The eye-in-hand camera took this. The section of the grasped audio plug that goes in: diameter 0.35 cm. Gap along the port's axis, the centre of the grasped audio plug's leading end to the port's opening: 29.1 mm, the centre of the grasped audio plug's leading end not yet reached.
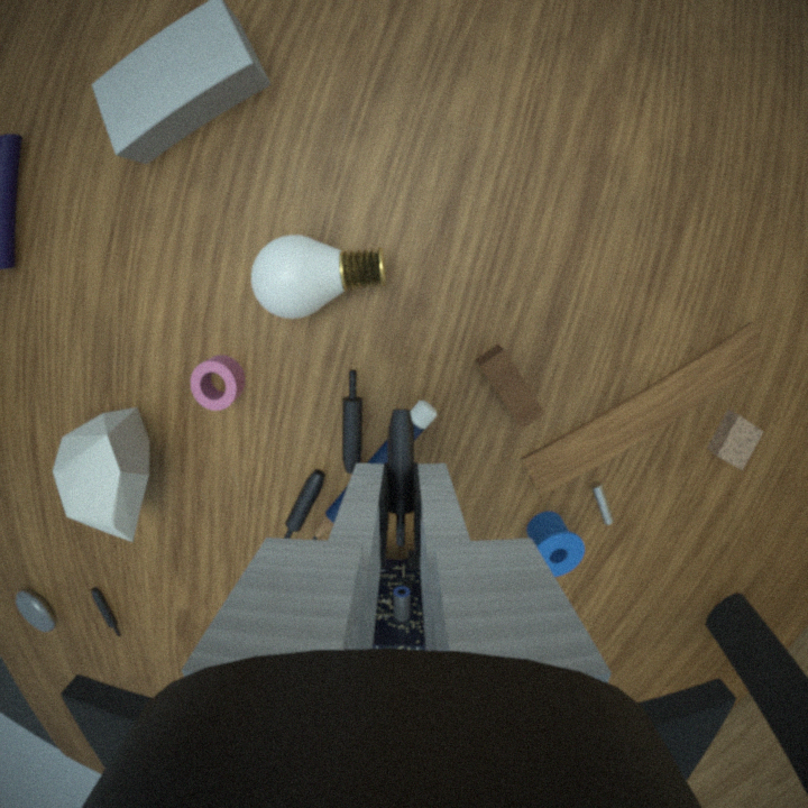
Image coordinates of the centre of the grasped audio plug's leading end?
(400, 545)

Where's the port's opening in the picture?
(401, 591)

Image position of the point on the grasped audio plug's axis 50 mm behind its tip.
(401, 414)

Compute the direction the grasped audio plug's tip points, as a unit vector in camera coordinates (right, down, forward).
[-0.01, 1.00, 0.06]

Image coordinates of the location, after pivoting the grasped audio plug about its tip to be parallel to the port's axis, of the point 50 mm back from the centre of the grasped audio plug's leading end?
(399, 423)

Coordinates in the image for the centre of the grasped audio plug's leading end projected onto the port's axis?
(401, 538)

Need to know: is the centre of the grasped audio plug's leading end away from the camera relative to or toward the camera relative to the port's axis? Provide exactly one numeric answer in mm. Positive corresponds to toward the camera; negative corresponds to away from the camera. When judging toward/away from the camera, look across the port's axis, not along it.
4.5

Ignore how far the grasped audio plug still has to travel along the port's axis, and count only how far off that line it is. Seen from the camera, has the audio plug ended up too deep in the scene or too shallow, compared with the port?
Too shallow

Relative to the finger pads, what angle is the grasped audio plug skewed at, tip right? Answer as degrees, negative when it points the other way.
0

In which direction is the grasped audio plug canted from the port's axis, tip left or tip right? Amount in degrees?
left, 1°

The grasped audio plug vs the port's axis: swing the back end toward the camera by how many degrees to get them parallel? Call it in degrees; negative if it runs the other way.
15

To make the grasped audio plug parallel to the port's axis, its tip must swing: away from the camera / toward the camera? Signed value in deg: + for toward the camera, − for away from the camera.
-15
